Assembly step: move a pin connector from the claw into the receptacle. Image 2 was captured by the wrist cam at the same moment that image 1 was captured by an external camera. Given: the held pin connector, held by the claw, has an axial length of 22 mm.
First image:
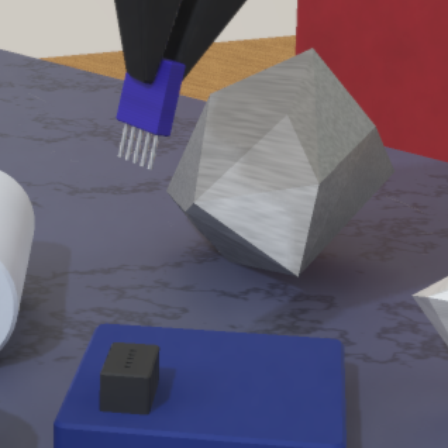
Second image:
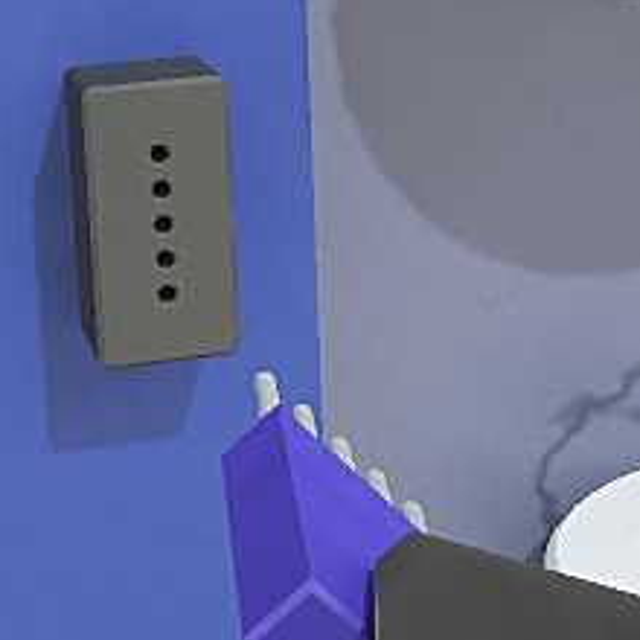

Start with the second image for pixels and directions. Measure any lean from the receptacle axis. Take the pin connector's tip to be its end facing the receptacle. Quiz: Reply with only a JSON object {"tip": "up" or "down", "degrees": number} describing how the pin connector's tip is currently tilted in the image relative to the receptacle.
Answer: {"tip": "up", "degrees": 5}
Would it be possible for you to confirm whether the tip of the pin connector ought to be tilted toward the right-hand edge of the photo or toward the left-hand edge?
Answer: It ought to be tilted toward the left-hand edge.
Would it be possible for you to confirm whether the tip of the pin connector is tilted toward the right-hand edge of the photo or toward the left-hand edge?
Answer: It is tilted toward the right-hand edge.
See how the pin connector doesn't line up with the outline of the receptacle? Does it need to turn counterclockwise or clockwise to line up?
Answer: clockwise
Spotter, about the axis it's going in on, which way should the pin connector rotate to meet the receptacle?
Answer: Clockwise
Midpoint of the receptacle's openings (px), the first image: (130, 358)
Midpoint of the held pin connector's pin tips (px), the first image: (134, 162)
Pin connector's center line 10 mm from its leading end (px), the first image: (145, 115)
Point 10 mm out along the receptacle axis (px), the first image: (131, 312)
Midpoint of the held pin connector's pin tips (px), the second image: (337, 446)
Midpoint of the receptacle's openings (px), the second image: (163, 225)
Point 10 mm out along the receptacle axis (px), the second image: (195, 265)
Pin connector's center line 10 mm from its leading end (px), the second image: (364, 553)
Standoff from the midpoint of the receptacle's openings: 41.5 mm
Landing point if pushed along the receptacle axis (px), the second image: (162, 224)
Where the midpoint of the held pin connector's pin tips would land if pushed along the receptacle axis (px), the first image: (130, 358)
